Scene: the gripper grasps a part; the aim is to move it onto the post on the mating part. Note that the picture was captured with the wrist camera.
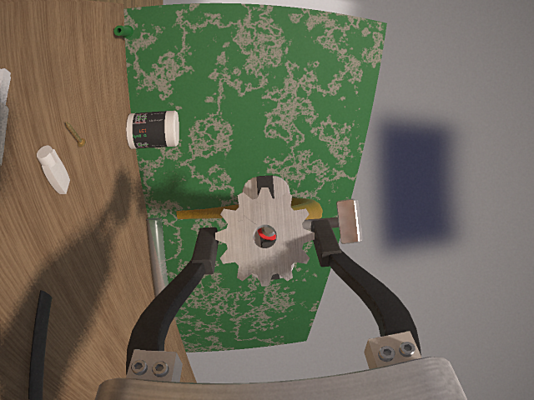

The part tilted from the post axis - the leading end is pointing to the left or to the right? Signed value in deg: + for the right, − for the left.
-1
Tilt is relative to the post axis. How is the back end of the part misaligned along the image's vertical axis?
Tilted up
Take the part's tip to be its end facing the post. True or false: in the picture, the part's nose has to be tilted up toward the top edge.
True
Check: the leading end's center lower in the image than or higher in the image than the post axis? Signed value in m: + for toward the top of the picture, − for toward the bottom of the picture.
-0.0050
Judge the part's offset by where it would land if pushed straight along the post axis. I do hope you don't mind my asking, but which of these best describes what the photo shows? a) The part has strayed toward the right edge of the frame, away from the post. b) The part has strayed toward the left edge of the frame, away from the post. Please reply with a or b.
b
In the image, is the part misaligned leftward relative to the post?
Yes
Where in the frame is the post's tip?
[269, 228]
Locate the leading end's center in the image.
[265, 237]
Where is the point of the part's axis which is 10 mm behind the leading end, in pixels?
[264, 237]
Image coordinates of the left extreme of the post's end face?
[264, 228]
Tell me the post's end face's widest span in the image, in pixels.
10
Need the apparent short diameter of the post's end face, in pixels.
10
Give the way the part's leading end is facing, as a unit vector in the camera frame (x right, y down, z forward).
[0.00, 0.17, 0.99]
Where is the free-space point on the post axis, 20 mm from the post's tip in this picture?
[269, 229]
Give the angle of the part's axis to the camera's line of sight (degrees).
2
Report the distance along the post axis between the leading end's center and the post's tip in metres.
Unclear when looking along the axis: roughly 0.0100 to 0.0310 m. A side view would help.
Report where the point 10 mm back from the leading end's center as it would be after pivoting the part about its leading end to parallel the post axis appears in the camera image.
[264, 238]
